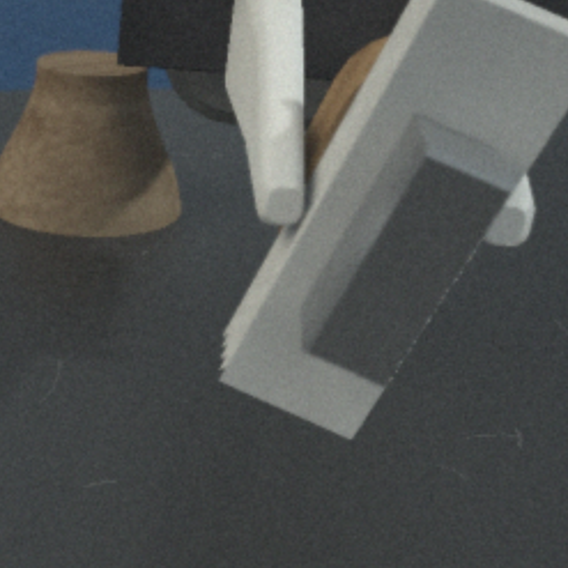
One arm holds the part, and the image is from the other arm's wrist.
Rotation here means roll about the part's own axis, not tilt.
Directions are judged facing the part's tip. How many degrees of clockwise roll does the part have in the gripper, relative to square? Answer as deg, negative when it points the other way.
19.7
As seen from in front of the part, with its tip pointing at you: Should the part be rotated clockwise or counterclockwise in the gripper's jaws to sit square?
counterclockwise
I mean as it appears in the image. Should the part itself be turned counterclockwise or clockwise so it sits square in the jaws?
counterclockwise
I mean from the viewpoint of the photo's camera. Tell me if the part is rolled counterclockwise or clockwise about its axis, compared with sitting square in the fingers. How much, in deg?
clockwise, 19.7°
